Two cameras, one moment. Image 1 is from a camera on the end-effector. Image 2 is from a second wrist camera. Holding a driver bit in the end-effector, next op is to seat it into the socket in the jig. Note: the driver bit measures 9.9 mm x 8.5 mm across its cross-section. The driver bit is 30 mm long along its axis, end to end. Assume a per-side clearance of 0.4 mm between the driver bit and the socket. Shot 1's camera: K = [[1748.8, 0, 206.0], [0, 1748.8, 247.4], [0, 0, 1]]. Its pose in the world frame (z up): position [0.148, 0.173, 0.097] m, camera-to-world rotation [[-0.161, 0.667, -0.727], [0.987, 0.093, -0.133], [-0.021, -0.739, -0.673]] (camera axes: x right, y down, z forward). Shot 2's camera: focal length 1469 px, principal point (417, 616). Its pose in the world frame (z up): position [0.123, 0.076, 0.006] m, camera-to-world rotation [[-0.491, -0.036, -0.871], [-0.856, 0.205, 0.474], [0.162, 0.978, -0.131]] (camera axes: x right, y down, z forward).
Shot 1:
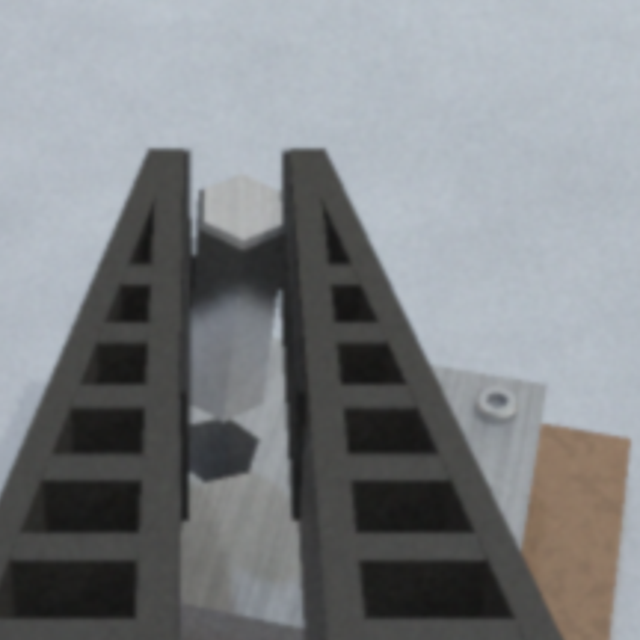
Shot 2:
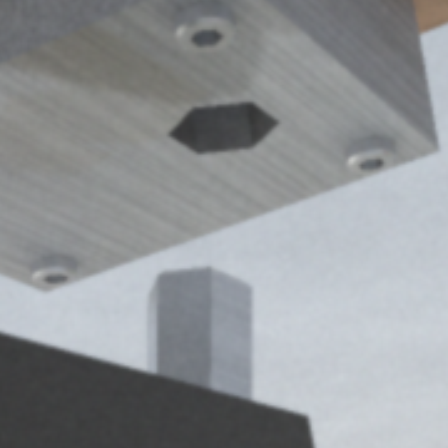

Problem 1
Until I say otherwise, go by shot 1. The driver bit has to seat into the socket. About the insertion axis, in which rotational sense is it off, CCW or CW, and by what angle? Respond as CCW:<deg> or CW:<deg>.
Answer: CCW:14.7
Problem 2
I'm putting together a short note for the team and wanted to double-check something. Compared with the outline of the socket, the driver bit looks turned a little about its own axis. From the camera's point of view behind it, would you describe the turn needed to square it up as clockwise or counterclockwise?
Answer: Clockwise
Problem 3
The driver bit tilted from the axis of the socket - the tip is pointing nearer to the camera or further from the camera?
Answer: further
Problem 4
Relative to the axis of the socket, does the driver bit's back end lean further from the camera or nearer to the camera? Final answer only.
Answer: nearer
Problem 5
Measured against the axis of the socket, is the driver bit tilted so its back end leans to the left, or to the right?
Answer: right
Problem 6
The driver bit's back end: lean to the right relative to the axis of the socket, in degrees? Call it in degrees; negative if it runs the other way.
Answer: 4.4
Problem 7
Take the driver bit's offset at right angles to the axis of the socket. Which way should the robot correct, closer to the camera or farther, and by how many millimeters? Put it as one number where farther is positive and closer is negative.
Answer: +5.3 mm
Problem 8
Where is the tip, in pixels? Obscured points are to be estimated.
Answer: (223, 387)
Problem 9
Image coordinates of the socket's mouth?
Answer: (216, 448)
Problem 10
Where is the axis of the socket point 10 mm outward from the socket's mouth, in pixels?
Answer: (214, 391)
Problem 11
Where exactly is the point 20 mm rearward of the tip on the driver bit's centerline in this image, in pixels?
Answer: (235, 272)
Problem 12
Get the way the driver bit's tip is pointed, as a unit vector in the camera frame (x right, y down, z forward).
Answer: [-0.06, 0.64, 0.77]
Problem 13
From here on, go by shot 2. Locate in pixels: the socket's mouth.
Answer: (224, 128)
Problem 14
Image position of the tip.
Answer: (199, 285)
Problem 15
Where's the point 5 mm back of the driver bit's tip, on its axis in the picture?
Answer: (199, 337)
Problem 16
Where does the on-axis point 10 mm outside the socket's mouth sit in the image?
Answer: (239, 228)
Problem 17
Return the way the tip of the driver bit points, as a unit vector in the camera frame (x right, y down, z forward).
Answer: [-0.02, -0.98, 0.19]
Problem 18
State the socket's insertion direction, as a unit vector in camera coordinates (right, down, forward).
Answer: [-0.16, -0.98, 0.13]
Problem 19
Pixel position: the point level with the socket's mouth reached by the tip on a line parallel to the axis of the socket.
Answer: (174, 117)
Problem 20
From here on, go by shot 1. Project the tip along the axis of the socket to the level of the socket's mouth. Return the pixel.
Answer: (225, 483)
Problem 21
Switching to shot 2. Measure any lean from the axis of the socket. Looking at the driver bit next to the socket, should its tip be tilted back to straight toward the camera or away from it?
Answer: Its tip should be tilted back toward the camera.
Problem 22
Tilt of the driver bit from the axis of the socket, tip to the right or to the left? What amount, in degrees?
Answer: 8.5° right
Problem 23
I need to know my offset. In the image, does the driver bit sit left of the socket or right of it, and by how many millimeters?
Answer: Left of it, 4.4 mm
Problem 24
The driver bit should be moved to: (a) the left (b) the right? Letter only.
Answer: b
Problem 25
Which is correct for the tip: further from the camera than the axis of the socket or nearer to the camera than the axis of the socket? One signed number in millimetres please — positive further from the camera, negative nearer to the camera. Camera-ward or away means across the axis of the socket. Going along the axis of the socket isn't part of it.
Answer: -3.2
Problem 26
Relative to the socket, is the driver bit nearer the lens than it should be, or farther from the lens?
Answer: Nearer
